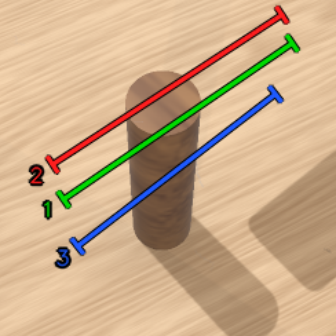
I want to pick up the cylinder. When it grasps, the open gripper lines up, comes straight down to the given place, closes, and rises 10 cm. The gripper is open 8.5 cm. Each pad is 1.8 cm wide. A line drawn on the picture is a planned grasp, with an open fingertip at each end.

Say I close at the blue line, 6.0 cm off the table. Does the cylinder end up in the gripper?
Yes
